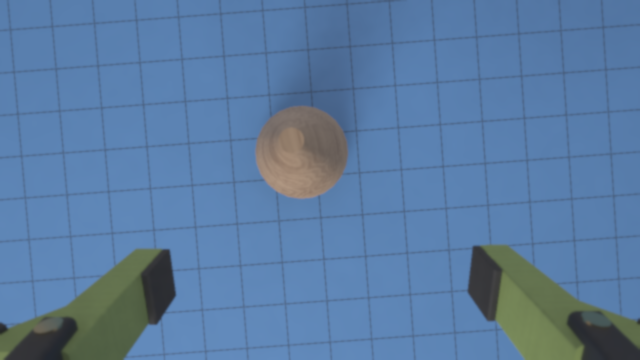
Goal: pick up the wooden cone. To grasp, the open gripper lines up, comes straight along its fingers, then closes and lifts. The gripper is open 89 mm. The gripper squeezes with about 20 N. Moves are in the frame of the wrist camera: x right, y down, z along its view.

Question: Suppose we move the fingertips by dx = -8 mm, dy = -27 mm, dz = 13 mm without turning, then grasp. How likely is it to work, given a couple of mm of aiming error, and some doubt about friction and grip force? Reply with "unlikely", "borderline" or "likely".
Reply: unlikely
